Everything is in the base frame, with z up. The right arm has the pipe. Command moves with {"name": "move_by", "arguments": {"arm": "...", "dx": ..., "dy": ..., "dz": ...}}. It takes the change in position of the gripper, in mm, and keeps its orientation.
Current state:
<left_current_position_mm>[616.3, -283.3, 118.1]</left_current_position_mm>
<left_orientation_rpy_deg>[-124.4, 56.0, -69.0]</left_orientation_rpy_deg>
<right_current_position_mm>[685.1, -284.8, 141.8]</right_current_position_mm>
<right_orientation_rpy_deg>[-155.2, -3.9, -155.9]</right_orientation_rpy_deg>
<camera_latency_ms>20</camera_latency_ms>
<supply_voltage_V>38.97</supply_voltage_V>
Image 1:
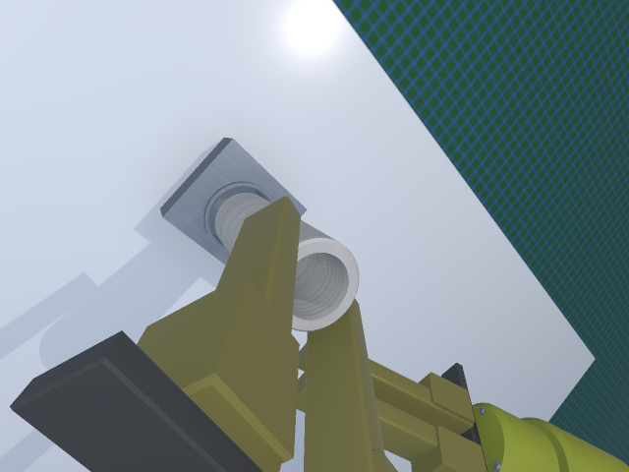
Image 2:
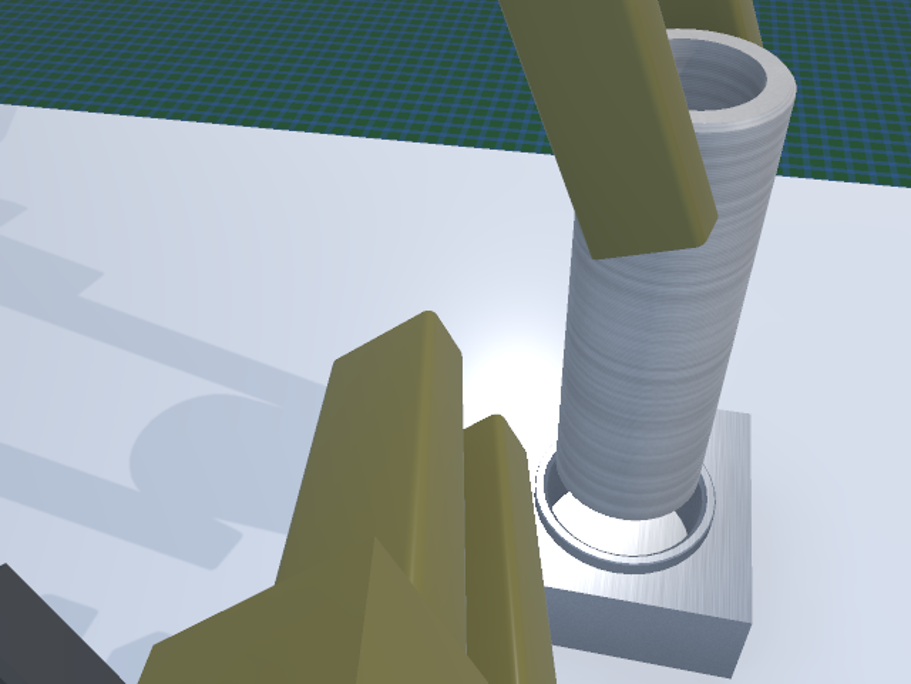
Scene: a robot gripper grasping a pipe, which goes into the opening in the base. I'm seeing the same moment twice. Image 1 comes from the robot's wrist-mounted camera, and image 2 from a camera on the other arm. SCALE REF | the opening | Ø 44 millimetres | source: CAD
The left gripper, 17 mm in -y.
{"name": "move_by", "arguments": {"arm": "left", "dx": 0.0, "dy": -17.0, "dz": 0.0}}
